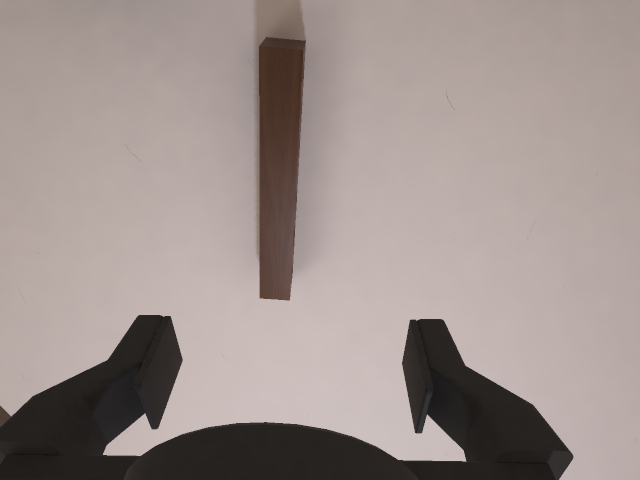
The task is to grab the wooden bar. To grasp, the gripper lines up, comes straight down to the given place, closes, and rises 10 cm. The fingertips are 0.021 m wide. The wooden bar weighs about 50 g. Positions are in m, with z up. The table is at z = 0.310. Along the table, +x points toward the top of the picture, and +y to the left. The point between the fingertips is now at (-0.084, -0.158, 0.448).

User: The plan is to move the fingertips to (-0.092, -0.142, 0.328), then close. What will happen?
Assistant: It's held firmly, and lifts cleanly.
